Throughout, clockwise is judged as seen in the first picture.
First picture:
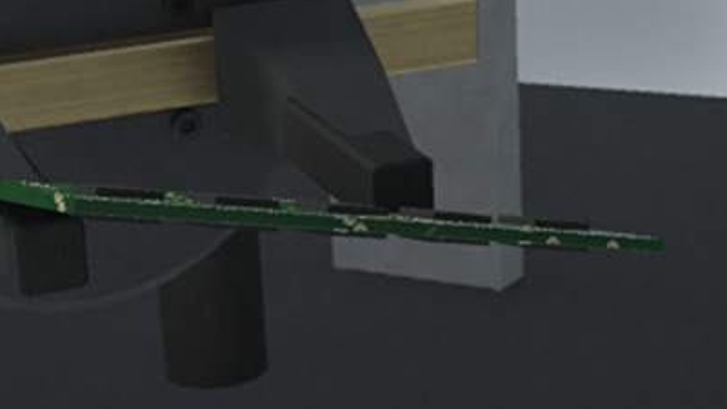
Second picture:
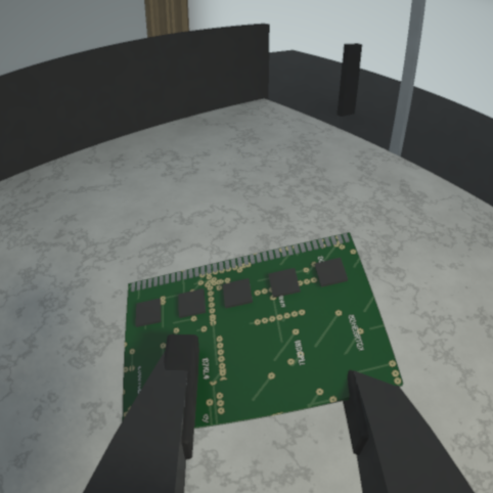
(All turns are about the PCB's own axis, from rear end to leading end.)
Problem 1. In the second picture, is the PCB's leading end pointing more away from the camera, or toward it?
Away
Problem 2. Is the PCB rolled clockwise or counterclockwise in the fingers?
Clockwise
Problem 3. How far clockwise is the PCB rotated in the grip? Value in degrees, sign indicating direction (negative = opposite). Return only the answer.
+13
